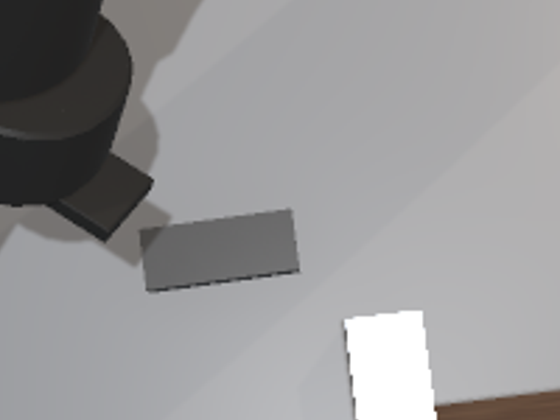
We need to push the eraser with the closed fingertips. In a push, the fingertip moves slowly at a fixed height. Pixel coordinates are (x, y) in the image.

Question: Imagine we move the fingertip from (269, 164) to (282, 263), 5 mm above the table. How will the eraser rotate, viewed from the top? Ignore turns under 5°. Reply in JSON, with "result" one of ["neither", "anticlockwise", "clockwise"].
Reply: {"result": "clockwise"}
